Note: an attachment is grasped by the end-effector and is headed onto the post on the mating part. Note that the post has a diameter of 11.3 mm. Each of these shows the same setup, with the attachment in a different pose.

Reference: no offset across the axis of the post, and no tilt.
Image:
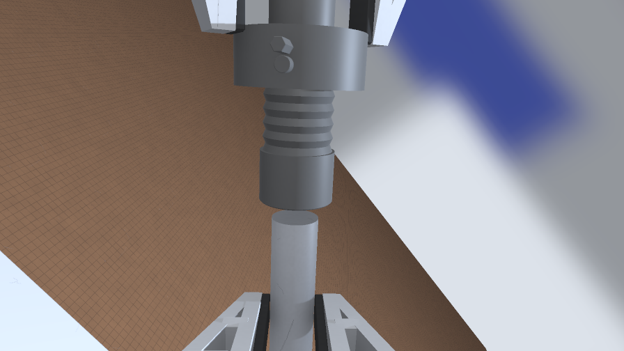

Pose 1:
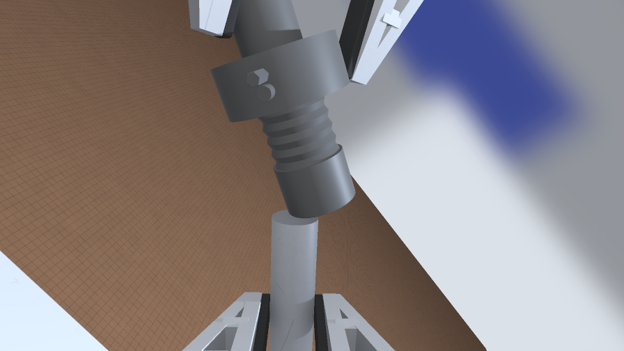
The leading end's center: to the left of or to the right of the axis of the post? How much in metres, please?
0.006 m right

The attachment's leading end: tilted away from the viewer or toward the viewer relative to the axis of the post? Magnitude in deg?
4.5° away

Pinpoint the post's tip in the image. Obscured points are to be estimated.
(295, 217)

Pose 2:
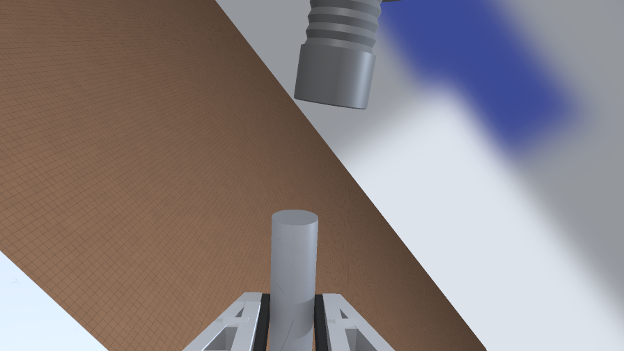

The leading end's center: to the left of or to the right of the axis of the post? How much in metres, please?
0.007 m right

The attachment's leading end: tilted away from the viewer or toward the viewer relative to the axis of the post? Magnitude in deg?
1.0° toward

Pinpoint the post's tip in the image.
(295, 217)

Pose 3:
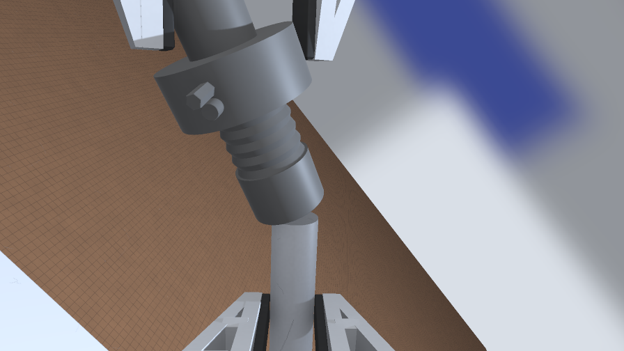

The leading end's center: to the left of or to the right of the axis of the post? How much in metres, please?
0.001 m left

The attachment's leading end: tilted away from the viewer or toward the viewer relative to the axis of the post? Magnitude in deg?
13.4° away

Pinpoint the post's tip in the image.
(295, 217)

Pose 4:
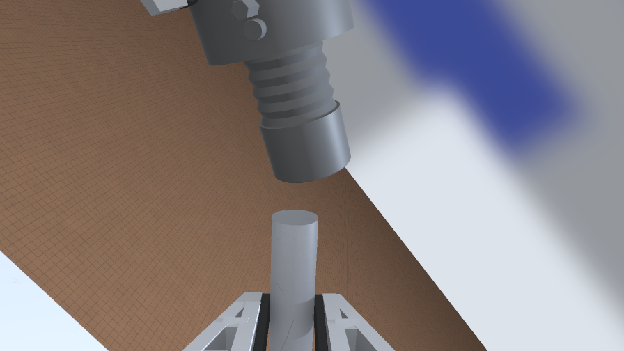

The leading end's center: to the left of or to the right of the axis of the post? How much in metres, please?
0.004 m right

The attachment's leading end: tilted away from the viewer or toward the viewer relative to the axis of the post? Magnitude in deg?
10.7° away

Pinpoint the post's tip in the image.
(295, 217)

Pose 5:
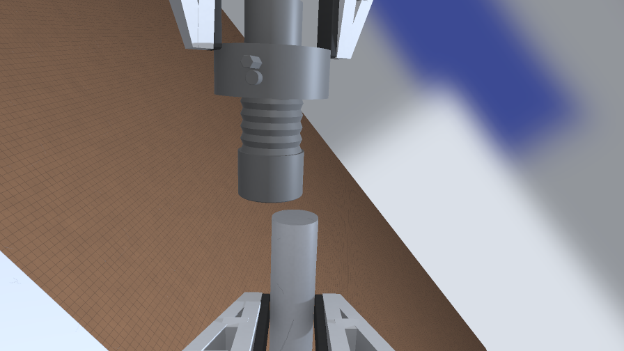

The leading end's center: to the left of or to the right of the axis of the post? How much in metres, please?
0.006 m left

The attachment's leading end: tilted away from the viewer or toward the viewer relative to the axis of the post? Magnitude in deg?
0.0°

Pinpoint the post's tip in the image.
(295, 217)

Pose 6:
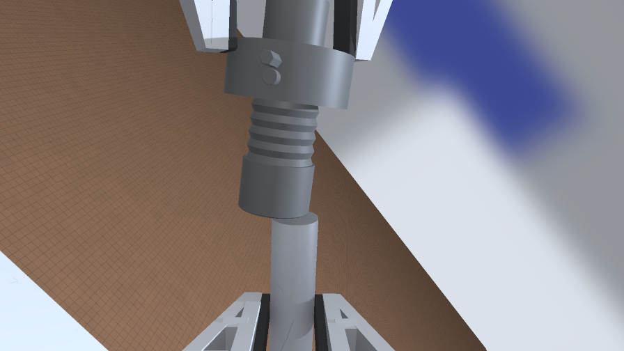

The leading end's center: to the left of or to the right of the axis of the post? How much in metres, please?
0.005 m left

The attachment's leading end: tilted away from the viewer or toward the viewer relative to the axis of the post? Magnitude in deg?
2.6° toward

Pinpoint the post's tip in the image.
(295, 217)

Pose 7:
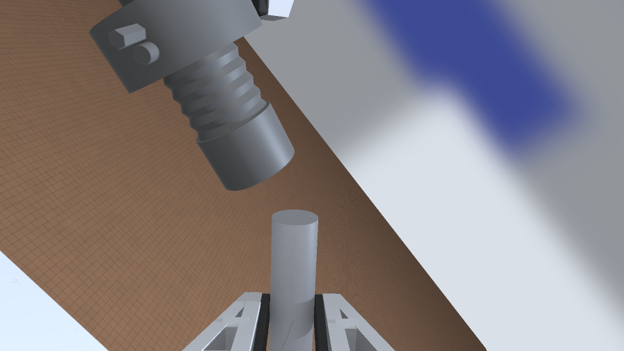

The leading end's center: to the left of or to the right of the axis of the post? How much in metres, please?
0.008 m left

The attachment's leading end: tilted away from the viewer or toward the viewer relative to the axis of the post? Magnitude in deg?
10.0° away

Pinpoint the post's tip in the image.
(295, 217)
